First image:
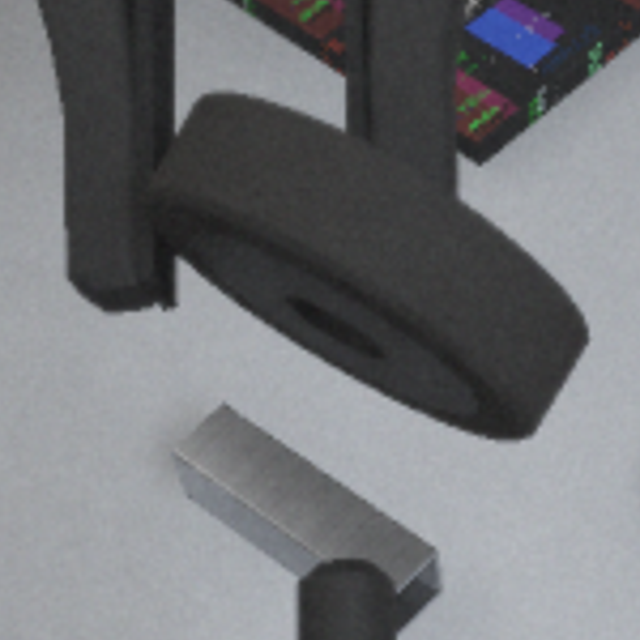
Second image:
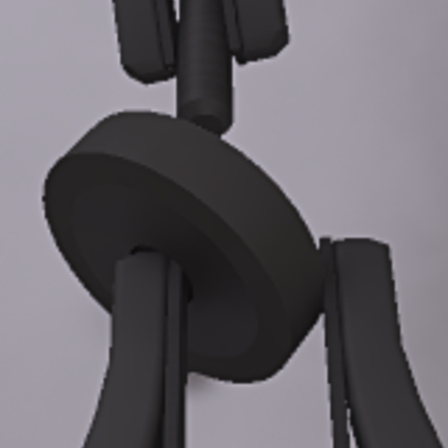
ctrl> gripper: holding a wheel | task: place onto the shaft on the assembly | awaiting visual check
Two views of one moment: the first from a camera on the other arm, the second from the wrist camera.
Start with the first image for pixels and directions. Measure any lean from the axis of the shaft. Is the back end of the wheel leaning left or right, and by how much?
Right, 32.3°
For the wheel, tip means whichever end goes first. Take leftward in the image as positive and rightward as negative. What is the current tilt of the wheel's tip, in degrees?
32.3°
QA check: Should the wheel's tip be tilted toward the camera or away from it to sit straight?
The tip should be tilted 12.0° toward the camera.
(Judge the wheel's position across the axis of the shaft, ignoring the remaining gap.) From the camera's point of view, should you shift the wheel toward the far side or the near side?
The far side
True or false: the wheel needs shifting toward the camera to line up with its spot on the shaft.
False
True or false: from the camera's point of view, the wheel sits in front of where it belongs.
True
